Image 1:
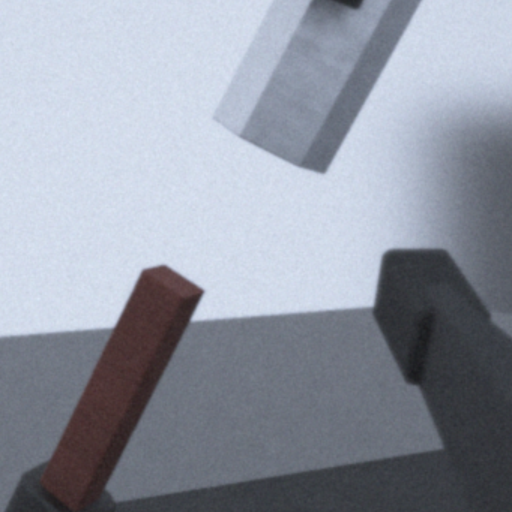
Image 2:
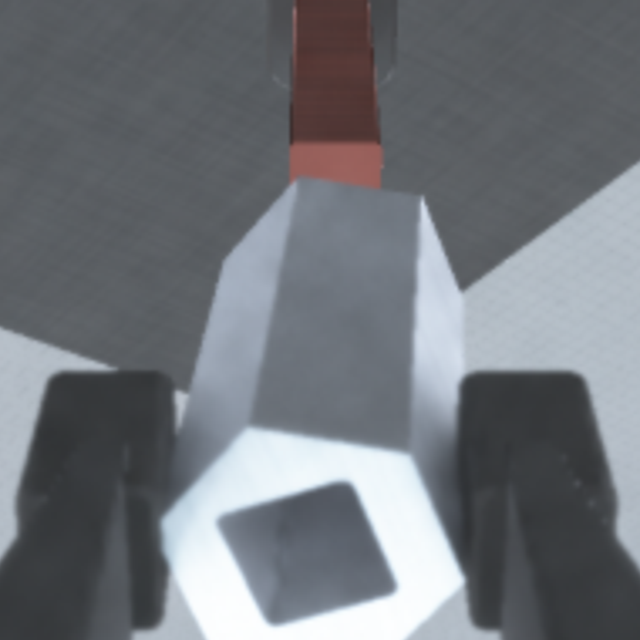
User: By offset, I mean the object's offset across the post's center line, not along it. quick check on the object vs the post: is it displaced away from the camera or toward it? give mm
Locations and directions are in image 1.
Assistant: toward the camera, 1.9 mm
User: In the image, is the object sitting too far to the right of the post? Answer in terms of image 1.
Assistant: Yes
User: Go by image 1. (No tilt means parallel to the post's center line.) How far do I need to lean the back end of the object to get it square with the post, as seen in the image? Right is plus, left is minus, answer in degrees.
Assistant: -2°
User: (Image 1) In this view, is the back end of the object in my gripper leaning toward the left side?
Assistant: No
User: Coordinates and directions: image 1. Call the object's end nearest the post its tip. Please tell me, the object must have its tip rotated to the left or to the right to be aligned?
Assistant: To the right.
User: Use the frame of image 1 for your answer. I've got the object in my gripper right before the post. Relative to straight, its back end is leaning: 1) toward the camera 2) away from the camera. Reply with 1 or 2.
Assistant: 2
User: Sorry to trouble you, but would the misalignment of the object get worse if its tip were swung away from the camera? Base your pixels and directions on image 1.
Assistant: No
